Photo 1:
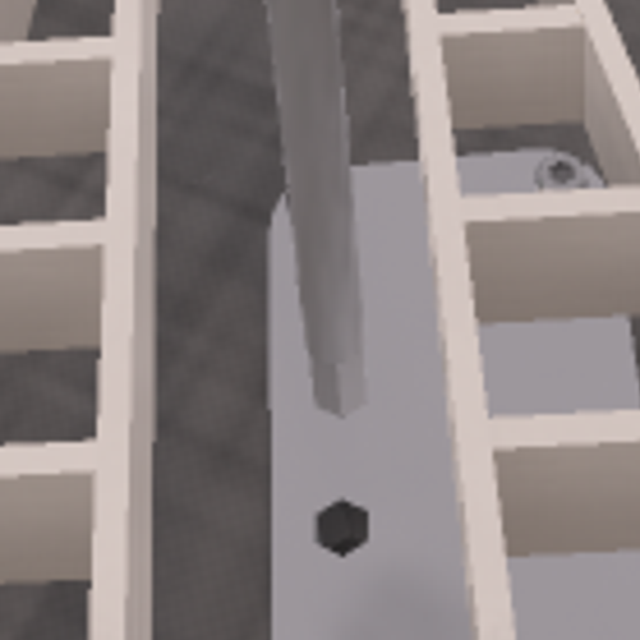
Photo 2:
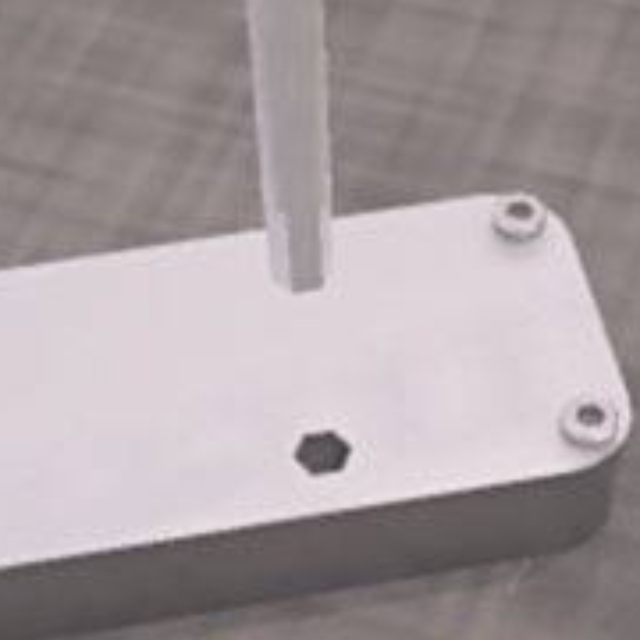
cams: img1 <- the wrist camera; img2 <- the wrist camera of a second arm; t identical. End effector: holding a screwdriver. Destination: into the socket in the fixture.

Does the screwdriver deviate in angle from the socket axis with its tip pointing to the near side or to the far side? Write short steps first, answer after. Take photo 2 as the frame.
Tip at [302, 276]
20 mm back along its center line: [290, 101]
If it were straight, that would be at [293, 113]
The difference has a component of 12.2 px to the far side
At about 7.74 px/mm, that's 12.2 / 7.74 = 1.6 mm
Its top leans asin(1.6 / 20) = 5° that way, so its tip points to the near side
=> Near side
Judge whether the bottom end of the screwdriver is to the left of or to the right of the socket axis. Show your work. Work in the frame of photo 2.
Tip at [302, 276], socket at [322, 452]
Gap along the axis ≈ 24.1 mm
Pushed straight in, it lands at [310, 431]
Its miss has a component of 11.5 px left
Scale that way ≈ 8.96 px/mm
Offset = 11.5 / 8.96 = 1.3 mm
=> Left
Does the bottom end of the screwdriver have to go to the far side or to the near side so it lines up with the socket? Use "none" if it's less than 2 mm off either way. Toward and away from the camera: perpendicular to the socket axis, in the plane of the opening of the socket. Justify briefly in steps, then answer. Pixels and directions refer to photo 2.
Photo 2: tip at [302, 276], socket at [322, 452]
Photo 1: tip at [340, 393], socket at [342, 527]
Let g be the gap along the axis, d the offset away from photo 2's camera, and s the offset to the right in photo 2
s ≈ -1.3 mm
In photo 2 it looks 17.4 mm out along the axis: 0.62 g + 0.78 d = 17.4
In photo 1 it looks 3.3 mm across the axis (right is positive): 0.94 d - 0.34 s = 3.3
Solving: g = 24.2 mm, d = 3.0 mm
=> Near side
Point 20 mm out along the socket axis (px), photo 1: [316, 424]
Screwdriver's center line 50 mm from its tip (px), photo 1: [308, 78]
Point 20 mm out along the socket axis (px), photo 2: [317, 327]
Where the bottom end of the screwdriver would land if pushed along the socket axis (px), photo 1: [370, 518]
